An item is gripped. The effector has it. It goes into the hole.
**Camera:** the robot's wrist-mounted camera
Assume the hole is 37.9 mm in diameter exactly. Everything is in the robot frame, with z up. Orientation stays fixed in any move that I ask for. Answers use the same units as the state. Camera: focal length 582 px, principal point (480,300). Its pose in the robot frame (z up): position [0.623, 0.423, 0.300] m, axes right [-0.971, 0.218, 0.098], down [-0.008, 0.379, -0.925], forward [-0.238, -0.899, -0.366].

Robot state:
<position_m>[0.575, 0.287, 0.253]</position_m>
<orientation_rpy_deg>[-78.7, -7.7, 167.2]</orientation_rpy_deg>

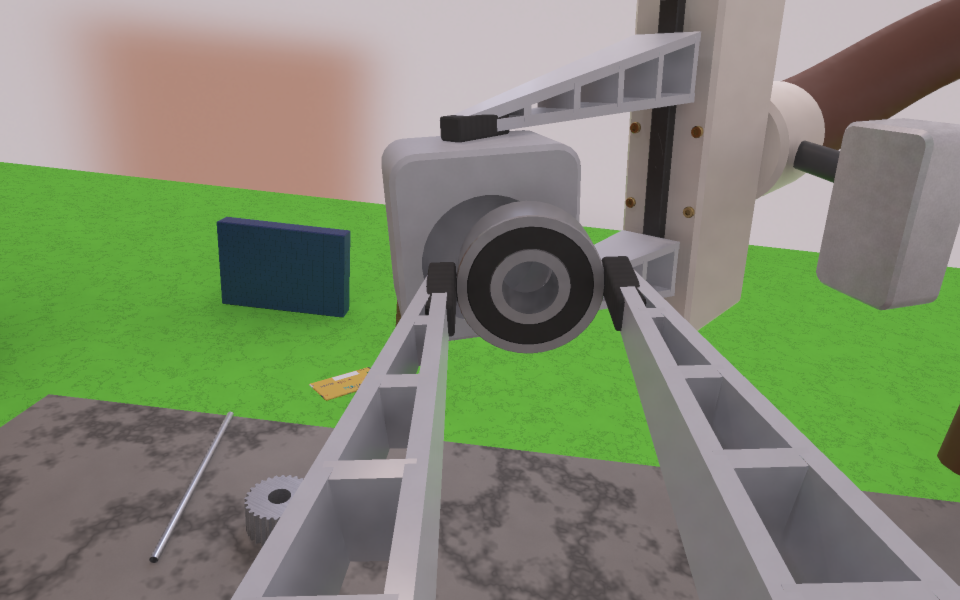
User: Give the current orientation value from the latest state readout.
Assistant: [-78.7, -7.7, 167.2]

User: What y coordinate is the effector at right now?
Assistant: 0.287 m
